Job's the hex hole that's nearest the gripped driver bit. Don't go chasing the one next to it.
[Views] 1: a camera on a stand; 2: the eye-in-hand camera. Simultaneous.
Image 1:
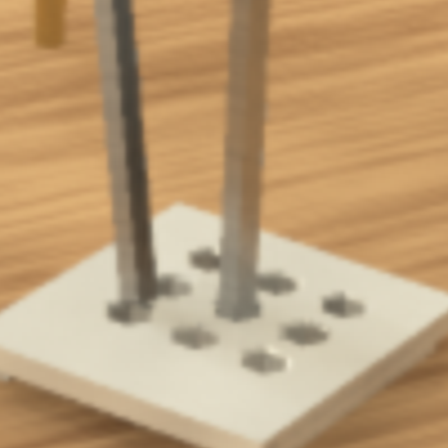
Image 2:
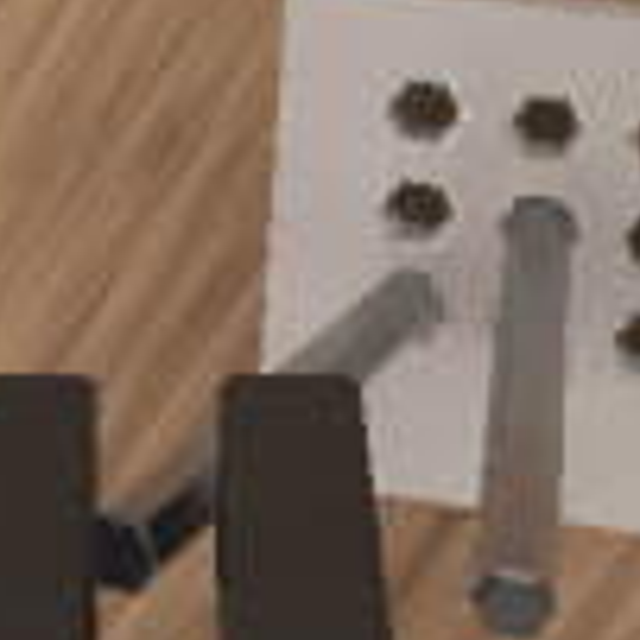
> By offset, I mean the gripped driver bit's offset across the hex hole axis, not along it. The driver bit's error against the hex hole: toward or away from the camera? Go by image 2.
Toward

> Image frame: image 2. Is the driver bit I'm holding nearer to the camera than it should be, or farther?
It's nearer than it should be.

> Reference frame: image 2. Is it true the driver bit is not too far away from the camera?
Yes

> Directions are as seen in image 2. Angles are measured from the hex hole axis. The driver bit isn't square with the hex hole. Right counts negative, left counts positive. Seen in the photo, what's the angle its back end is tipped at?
15°

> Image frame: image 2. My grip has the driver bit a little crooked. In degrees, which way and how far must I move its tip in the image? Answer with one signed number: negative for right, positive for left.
15°

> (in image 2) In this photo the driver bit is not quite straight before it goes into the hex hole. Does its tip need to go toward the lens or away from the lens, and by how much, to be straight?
Toward the lens, 8°

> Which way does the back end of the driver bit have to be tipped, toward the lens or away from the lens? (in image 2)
Away from the lens
